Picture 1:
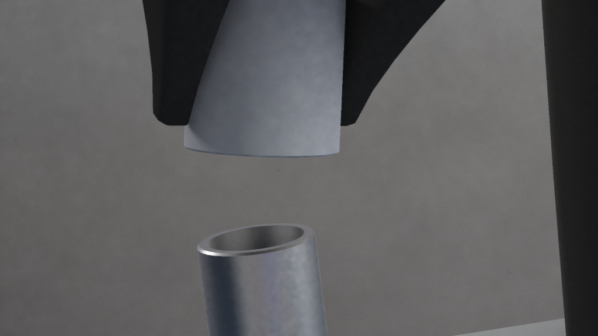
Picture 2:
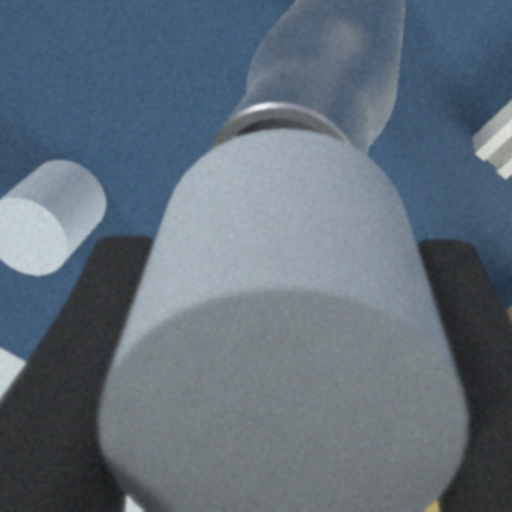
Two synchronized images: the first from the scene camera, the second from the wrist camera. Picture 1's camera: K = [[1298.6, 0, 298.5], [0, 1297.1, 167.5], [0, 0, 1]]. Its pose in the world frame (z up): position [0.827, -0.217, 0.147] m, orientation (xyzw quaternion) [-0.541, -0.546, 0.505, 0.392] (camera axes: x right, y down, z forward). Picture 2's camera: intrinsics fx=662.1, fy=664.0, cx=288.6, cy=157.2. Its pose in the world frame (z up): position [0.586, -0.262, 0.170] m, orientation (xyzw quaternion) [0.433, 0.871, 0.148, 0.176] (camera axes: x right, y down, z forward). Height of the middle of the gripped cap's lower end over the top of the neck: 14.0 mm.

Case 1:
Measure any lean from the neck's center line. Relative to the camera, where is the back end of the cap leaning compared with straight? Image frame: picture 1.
Away from the camera
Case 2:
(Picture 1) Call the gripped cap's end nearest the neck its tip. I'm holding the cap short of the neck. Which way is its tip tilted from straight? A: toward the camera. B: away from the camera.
A
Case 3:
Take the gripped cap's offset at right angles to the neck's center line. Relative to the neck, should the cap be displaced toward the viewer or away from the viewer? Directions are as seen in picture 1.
Toward the viewer
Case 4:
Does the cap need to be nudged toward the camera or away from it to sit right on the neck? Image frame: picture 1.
Toward it
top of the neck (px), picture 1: x=255, y=237
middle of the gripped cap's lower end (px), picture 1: x=261, y=149
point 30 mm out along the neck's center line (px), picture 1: x=232, y=54
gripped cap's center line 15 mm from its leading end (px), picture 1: x=265, y=56
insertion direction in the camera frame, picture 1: [0.12, 0.98, 0.18]
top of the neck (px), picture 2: x=282, y=178
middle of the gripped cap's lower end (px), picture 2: x=285, y=240
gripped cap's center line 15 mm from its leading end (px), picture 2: x=284, y=338
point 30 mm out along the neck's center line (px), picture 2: x=213, y=339
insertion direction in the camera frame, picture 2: [0.18, -0.41, 0.89]
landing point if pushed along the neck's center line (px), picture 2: x=306, y=180
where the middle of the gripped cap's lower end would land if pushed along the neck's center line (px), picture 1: x=272, y=233
